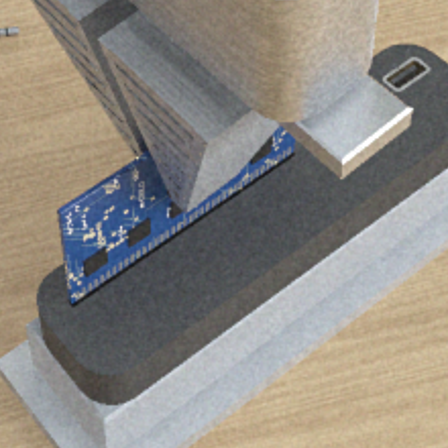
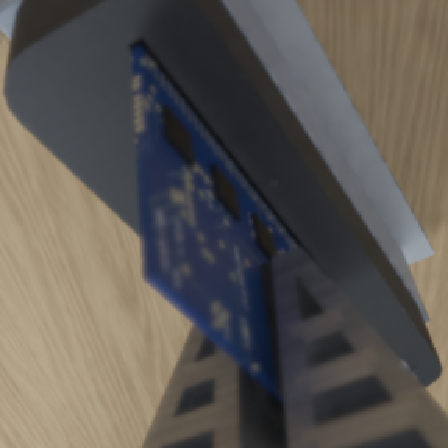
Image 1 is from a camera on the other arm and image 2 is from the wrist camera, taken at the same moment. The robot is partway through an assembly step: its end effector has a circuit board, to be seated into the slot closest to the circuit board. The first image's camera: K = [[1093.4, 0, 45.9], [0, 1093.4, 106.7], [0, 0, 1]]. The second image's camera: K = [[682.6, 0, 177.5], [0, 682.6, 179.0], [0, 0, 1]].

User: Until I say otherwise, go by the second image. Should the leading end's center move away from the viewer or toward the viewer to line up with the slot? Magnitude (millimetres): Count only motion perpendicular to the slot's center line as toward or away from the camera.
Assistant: 0 mm
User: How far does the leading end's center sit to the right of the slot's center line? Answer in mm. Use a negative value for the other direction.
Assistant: 0
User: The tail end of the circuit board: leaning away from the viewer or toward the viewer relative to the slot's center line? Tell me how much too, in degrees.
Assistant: 0°
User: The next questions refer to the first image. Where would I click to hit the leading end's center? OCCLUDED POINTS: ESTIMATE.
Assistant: [185, 223]
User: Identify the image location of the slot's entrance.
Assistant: [186, 224]
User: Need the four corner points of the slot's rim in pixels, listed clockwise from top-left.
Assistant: [69, 299], [287, 150], [294, 156], [75, 306]
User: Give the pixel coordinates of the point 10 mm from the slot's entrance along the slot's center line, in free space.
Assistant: [187, 204]
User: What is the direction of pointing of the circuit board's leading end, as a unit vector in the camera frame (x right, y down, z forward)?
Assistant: [0.08, 0.63, 0.78]
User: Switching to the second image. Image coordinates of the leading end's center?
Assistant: [253, 195]
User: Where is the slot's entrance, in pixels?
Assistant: [253, 191]
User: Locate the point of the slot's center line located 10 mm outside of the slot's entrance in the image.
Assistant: [262, 232]
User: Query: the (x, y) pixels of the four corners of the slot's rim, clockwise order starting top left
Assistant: [130, 49], [144, 40], [337, 288], [326, 293]
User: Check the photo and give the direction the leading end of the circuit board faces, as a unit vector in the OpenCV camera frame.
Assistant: [-0.08, -0.70, 0.71]
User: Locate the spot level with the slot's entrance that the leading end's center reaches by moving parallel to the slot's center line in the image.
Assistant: [252, 190]
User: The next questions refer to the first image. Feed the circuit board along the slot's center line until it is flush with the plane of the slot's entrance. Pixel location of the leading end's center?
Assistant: [185, 225]
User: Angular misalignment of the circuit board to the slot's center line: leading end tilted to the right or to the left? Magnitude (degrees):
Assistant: 0°
